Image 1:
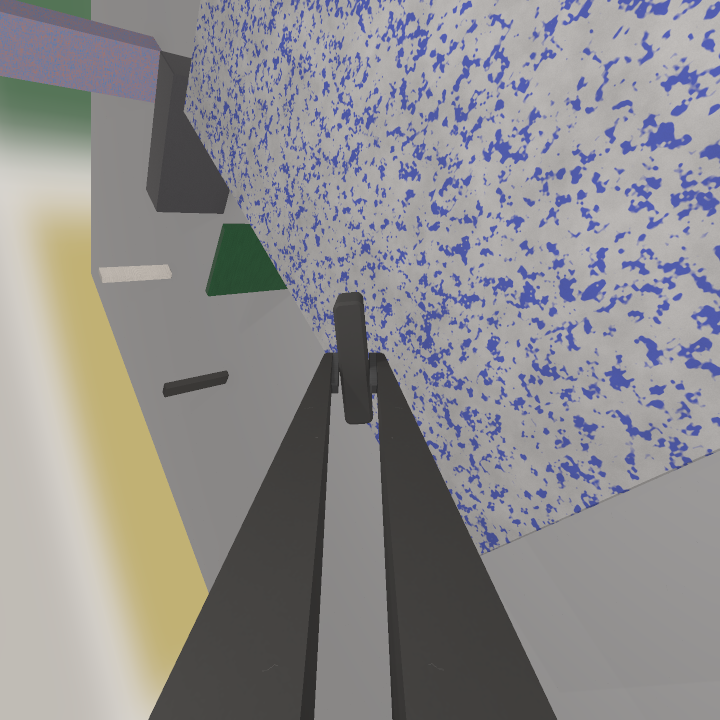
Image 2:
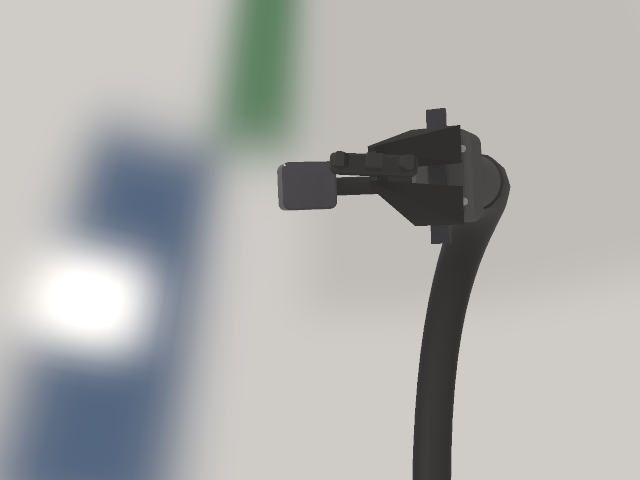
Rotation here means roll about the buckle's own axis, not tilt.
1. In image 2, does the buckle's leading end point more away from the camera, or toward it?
Toward
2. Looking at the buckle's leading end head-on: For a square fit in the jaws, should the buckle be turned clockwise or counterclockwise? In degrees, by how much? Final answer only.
Counterclockwise, 6°
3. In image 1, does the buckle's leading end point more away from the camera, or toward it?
Away
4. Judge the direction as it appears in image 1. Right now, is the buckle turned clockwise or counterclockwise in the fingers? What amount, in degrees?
Counterclockwise, 6°
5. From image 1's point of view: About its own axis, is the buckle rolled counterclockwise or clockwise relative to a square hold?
Counterclockwise
